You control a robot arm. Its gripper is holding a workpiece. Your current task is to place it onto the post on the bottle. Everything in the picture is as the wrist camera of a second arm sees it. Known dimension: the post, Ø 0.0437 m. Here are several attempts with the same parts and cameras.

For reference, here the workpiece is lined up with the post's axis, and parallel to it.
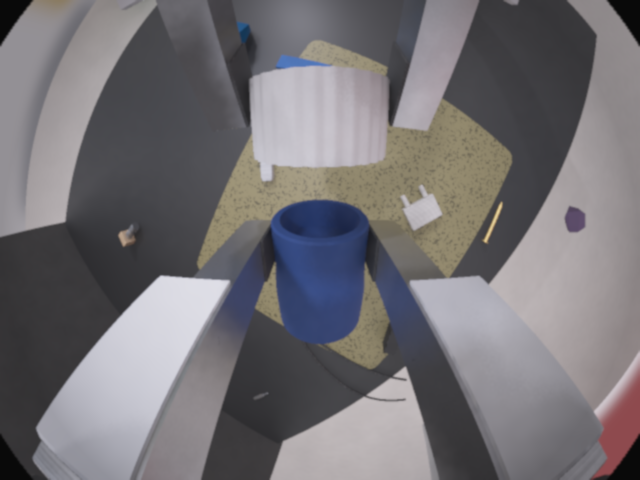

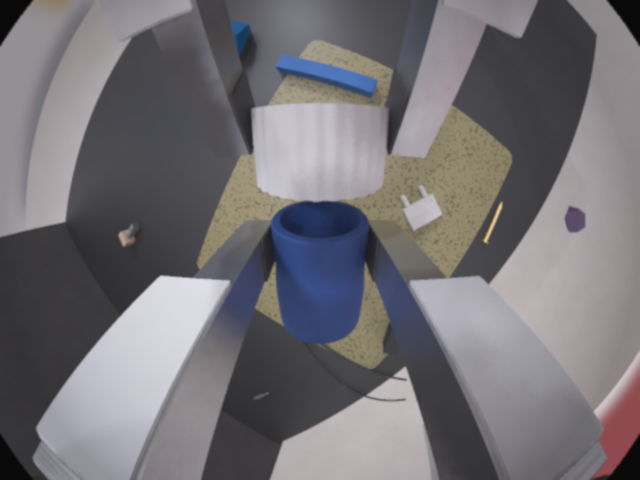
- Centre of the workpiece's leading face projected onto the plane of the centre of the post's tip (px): [320, 217]
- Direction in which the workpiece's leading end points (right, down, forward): [0.00, 0.85, 0.53]

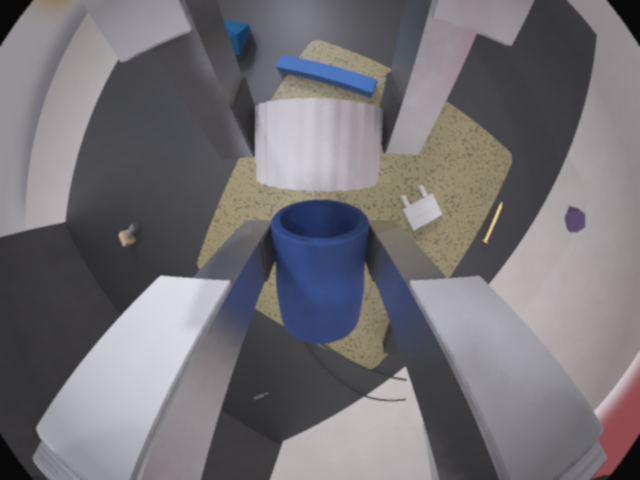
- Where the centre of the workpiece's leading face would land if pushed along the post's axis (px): [317, 213]
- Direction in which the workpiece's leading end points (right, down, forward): [-0.03, 0.90, 0.44]

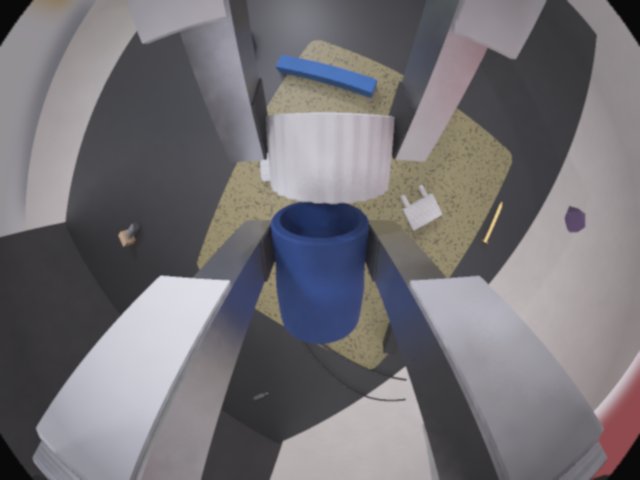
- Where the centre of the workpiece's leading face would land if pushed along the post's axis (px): [329, 211]
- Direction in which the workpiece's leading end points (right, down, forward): [0.00, 0.85, 0.53]

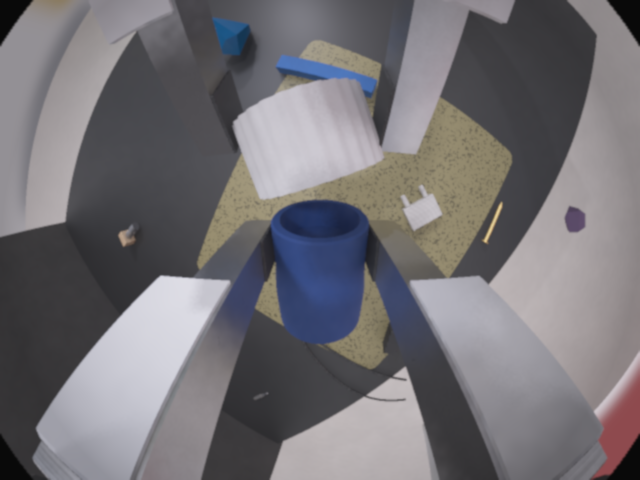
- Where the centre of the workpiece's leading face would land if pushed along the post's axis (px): [321, 220]
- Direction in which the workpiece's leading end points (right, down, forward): [0.32, 0.88, 0.36]

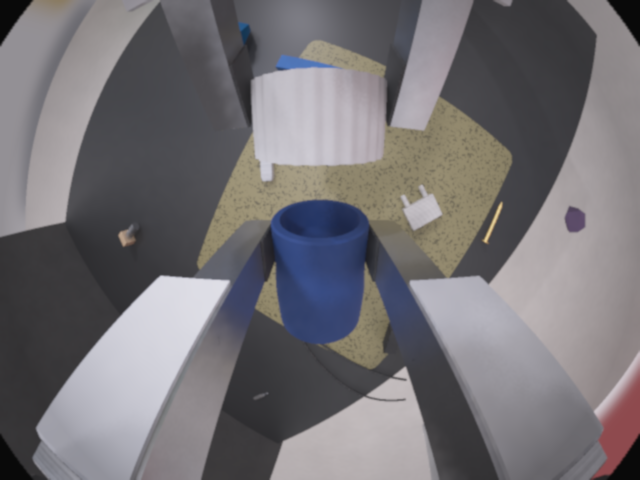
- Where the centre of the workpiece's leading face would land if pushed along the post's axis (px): [319, 214]
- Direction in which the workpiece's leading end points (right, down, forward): [0.00, 0.85, 0.52]

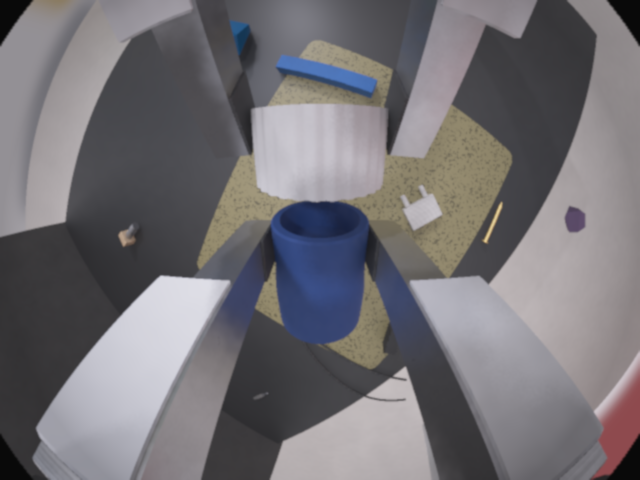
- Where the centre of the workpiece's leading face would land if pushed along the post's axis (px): [319, 216]
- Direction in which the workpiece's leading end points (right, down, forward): [0.00, 0.85, 0.53]

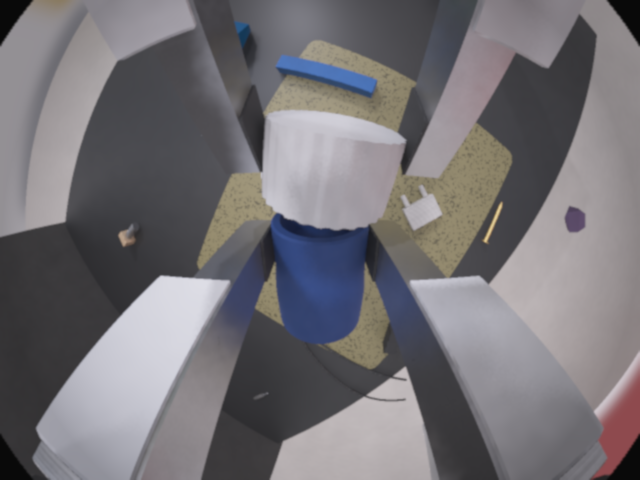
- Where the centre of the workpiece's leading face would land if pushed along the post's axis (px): [324, 218]
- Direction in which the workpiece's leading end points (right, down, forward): [-0.15, 0.77, 0.62]
